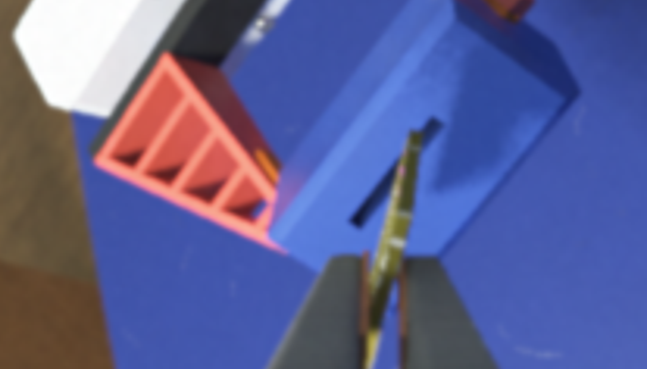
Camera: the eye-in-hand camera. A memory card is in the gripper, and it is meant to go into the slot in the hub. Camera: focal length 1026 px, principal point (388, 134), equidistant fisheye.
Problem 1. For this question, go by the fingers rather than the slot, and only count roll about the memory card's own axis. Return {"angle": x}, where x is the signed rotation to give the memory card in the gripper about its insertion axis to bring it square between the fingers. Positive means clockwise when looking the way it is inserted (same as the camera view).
{"angle": -13}

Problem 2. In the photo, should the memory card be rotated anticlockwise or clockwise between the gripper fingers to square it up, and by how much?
It should be rotated 13° anticlockwise between the fingers.

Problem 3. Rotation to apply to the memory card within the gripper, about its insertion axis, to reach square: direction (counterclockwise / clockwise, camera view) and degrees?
counterclockwise, 13°

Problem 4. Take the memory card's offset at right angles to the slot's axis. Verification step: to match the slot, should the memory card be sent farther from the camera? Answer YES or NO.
YES

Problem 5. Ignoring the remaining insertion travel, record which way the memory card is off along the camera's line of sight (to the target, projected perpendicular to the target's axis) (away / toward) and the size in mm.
Toward, 5.8 mm

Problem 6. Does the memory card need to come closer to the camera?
No.

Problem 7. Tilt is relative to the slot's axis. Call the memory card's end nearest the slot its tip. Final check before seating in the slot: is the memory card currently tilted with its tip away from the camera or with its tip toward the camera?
It is tilted with its tip 3° away from the camera.

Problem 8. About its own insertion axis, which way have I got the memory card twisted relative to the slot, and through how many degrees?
Counterclockwise, through 23 degrees.

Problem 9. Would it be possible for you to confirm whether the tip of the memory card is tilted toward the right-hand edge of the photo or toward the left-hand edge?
It is tilted toward the right-hand edge.

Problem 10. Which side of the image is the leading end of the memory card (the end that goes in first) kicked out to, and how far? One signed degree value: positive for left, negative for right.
-4°
